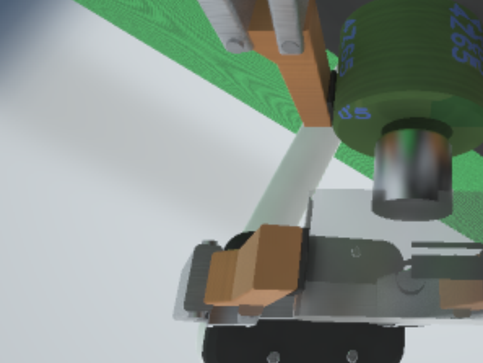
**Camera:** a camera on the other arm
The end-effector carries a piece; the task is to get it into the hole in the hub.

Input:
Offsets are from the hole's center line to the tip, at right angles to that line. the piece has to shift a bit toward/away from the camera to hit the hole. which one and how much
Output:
away, 9 mm

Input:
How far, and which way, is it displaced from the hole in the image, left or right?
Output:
1 mm left

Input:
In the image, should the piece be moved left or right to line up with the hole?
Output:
Right

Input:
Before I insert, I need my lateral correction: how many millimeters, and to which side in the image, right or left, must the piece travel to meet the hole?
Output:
1 mm, right
